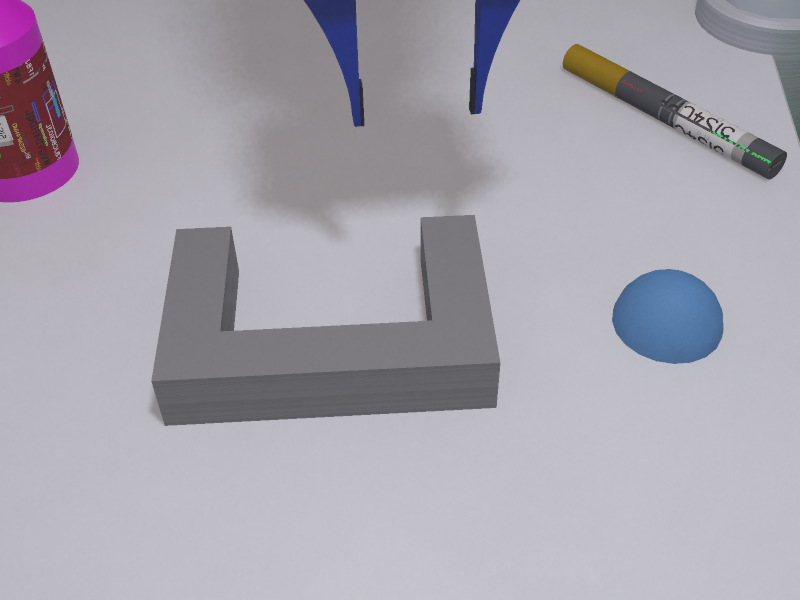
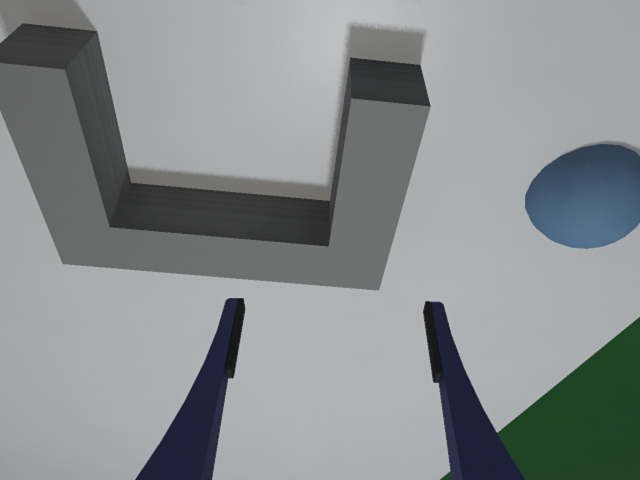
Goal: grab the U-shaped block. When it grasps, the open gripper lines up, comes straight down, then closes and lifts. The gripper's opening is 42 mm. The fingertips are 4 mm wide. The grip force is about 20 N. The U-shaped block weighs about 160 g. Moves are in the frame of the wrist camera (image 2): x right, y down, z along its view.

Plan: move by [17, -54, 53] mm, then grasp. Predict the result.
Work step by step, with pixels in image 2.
Open fingertips: [316, 126] and [440, 127]
Their height above the table: 17 mm
Way in: clear.
The fingers overlap it by 10 mm from their tips.
Width at the pads: 24 mm
Once gripped, the pads press on it about 5° from head-on.
Weight: about 160 g
Center of mass: [225, 195], 68 mm horizontally from the middle of where it's gripped
The pads can hold that.
Answer: It's held firmly, and lifts cleanly.

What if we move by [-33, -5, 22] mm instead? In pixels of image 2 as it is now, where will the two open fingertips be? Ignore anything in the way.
[140, 273] and [289, 275]

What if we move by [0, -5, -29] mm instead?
[220, 296] and [458, 300]
